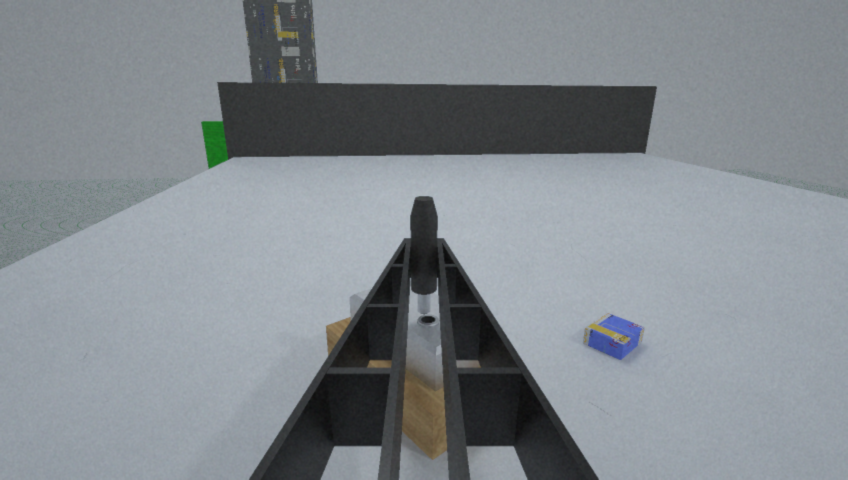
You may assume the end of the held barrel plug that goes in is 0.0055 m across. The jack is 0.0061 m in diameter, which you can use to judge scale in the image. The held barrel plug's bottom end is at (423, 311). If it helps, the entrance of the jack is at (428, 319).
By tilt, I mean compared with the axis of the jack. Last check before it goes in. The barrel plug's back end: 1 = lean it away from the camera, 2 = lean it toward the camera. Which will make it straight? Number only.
1

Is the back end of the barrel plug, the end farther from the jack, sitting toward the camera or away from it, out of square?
Toward the camera

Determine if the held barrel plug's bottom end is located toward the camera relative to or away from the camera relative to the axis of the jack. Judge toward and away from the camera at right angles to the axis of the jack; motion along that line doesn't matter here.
away

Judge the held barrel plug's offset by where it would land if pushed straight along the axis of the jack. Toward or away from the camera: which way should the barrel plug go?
Toward the camera

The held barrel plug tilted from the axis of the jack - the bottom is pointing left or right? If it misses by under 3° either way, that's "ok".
ok
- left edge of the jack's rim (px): (420, 319)
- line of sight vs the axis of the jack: 60°
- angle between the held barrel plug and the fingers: 90°
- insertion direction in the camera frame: [-0.01, 0.94, 0.33]
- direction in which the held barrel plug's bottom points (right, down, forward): [0.00, 0.93, 0.37]
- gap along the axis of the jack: 1.7 mm
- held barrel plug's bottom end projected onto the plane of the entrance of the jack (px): (423, 315)
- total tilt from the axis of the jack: 3°
